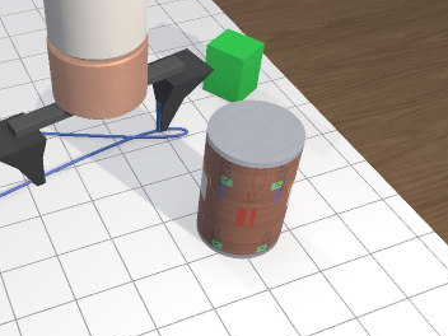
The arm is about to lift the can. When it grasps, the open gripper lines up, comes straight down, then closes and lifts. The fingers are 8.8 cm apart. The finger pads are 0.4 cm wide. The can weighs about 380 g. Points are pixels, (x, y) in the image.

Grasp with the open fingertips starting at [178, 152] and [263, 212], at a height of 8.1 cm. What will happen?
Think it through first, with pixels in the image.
Way in: clear.
The fingers overlap it by 2.9 cm from their tips.
They meet a corner or a slope.
That's too steep for friction to hold.
Answer: It slips out as the fingers close.
